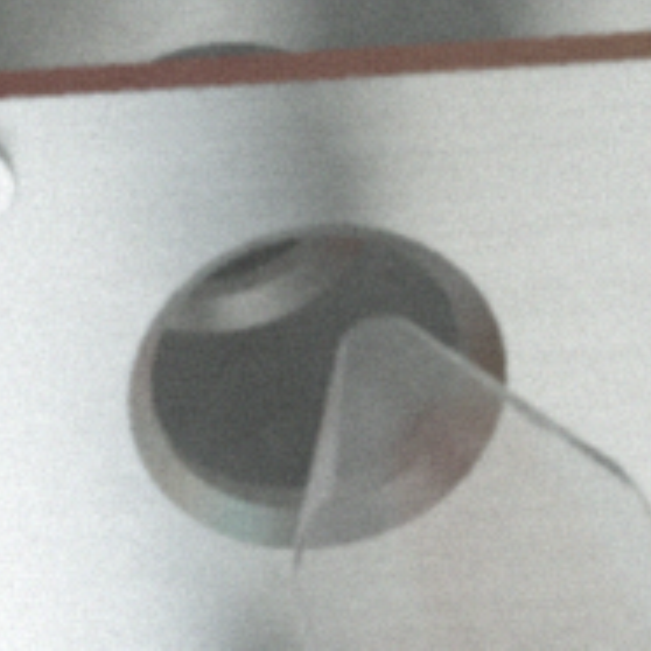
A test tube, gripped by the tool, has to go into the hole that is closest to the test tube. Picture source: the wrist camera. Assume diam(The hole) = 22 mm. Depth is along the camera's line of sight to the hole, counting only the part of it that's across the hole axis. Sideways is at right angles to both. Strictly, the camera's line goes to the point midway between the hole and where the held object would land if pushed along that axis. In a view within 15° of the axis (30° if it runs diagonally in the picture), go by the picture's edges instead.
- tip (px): [380, 347]
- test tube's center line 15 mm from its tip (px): [449, 512]
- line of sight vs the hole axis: 36°
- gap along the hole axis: 5 mm
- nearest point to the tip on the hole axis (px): [336, 431]
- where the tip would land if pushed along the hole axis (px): [358, 309]
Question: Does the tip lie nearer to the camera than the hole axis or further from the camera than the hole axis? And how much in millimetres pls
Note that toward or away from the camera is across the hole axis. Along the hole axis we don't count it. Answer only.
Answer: nearer, 5 mm
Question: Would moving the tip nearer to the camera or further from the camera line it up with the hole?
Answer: further
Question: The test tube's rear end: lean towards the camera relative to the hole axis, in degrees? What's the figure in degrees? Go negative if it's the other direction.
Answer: -8
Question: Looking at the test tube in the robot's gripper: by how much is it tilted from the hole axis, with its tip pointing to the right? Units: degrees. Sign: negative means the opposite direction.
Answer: 4
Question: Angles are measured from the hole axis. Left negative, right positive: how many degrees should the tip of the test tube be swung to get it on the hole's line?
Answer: -4°
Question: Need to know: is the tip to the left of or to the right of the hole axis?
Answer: right
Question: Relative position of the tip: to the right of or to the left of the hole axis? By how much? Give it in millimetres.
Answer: right, 5 mm
